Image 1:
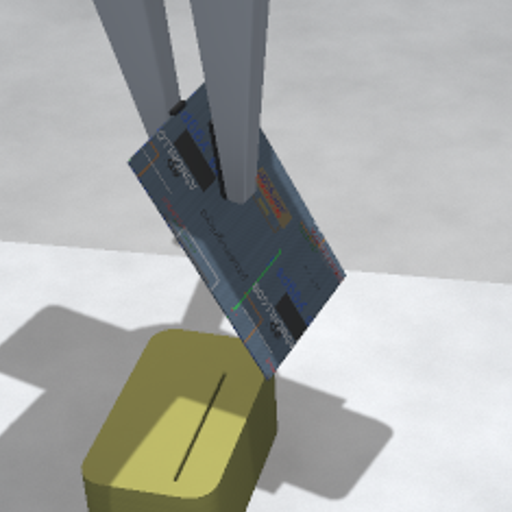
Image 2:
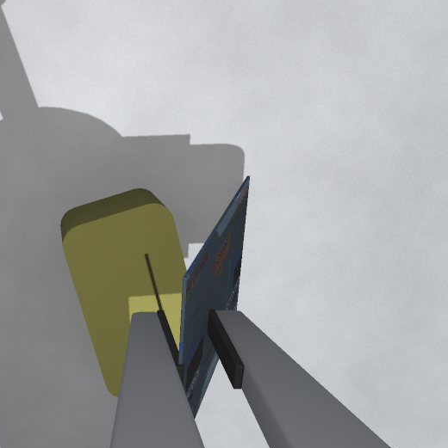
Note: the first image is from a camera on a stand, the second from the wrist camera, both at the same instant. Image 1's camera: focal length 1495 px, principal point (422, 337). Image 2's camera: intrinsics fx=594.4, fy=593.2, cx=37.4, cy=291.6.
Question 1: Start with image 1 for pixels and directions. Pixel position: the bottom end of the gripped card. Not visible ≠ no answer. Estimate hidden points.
(308, 326)
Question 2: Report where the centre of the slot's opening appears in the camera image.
(201, 424)
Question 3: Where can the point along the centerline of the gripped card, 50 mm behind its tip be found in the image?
(234, 205)
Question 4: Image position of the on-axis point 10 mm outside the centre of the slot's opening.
(198, 401)
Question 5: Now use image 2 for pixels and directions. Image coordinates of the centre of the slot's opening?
(162, 314)
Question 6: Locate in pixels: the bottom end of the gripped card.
(241, 250)
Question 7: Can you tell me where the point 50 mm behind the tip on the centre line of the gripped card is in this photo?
(211, 312)
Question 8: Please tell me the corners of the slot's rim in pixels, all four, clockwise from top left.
(145, 257), (148, 256), (178, 367), (175, 368)
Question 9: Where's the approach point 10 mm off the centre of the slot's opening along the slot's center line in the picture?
(167, 323)
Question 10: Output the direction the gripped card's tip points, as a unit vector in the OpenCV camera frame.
[0.45, -0.42, 0.79]
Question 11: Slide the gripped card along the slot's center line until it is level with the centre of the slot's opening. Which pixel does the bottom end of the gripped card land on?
(221, 232)
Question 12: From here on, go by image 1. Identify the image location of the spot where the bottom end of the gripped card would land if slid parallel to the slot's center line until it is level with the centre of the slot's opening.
(310, 385)
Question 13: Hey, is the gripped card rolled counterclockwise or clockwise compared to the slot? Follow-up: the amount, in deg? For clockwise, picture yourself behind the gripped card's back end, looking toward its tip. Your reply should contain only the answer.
clockwise, 16°
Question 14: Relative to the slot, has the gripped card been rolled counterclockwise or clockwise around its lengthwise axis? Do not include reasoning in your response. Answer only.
clockwise
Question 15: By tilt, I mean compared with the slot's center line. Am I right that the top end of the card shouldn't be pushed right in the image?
No
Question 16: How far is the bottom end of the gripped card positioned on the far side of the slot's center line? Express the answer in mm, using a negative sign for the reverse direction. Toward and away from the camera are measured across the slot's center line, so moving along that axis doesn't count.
15.8
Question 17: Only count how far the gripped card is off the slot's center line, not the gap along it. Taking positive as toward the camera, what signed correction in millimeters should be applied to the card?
+15.8 mm
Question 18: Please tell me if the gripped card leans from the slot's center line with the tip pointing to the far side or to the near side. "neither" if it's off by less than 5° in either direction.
near side
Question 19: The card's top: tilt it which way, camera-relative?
Toward the camera.
